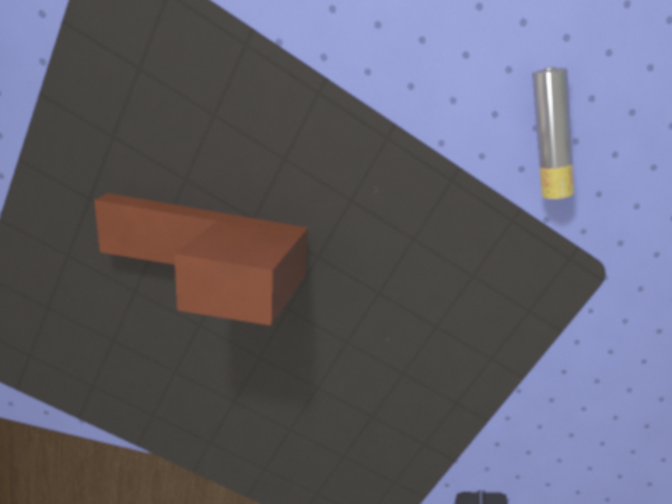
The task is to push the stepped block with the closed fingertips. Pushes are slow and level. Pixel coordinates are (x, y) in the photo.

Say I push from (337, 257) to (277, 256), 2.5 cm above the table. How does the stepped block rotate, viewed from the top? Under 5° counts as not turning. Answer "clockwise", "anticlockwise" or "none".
none

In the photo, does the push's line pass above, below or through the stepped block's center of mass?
Through it

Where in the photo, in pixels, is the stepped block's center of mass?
(227, 258)

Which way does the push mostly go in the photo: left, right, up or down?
left
